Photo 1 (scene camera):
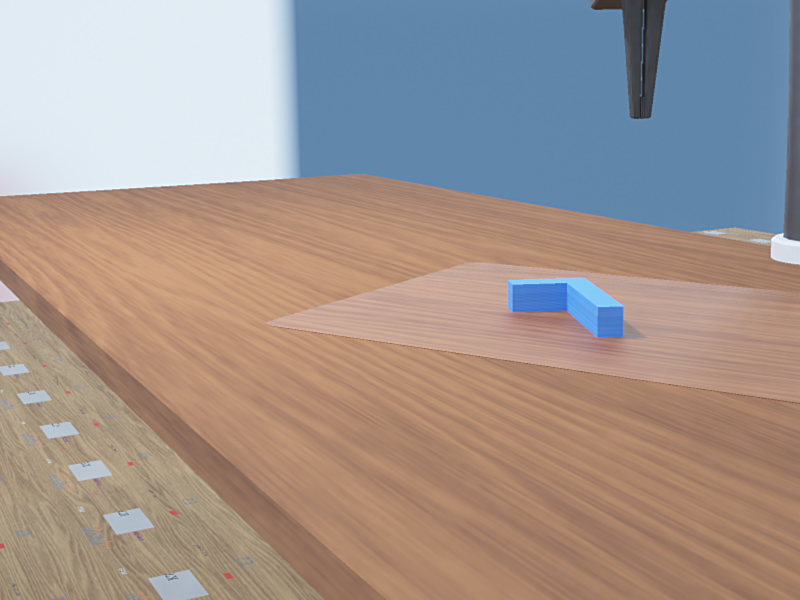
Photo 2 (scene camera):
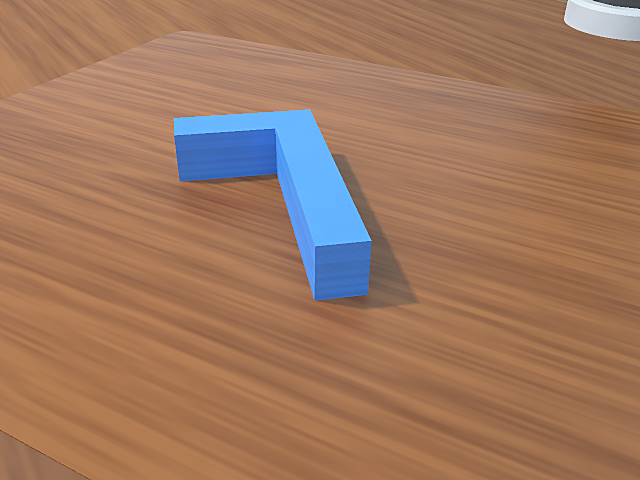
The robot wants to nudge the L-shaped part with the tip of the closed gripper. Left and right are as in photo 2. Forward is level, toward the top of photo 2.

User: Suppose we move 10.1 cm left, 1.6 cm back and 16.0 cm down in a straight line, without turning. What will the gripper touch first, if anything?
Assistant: The table
